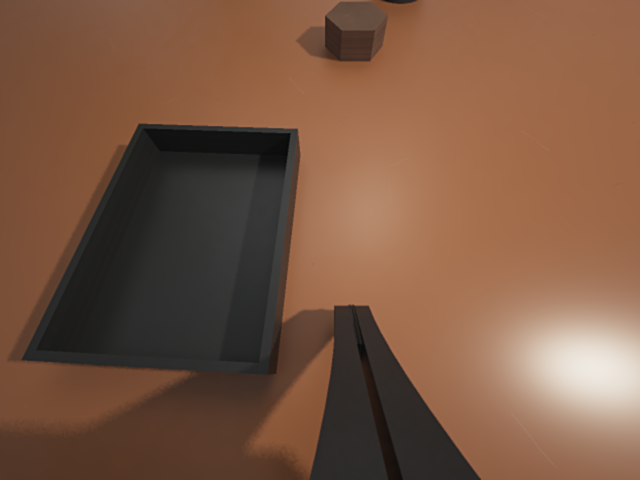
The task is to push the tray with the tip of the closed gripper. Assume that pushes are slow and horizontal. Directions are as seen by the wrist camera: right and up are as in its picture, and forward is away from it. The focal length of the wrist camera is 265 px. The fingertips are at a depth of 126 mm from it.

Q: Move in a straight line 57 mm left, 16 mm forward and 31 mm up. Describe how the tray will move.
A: It slides along with almost no turn.
